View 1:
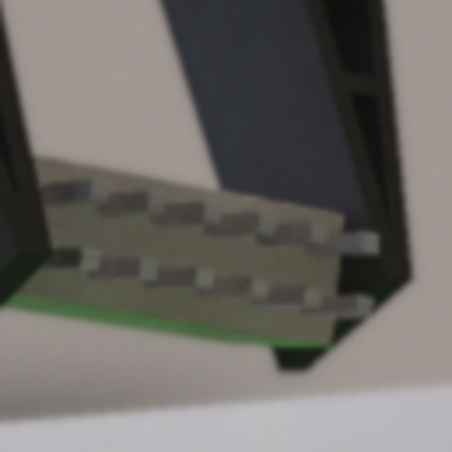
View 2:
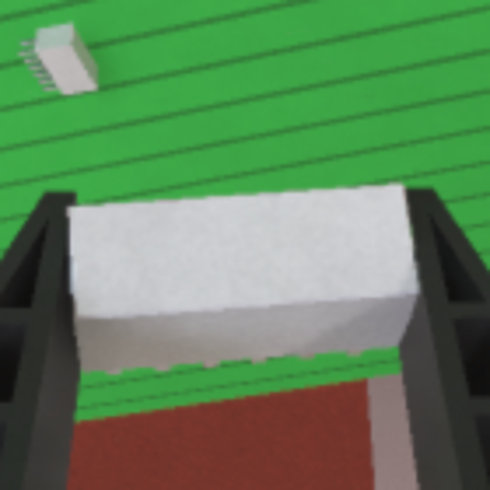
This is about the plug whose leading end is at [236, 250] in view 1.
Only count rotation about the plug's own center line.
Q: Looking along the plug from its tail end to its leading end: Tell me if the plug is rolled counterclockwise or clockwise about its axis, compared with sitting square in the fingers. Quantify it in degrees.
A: Counterclockwise, 5 degrees
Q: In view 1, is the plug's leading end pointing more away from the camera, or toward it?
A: Toward
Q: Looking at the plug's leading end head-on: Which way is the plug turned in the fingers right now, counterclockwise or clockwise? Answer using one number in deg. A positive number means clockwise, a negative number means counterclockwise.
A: 5
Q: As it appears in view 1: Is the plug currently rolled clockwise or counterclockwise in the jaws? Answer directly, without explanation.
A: Clockwise
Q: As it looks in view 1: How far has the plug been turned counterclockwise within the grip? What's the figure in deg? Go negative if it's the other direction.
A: -5
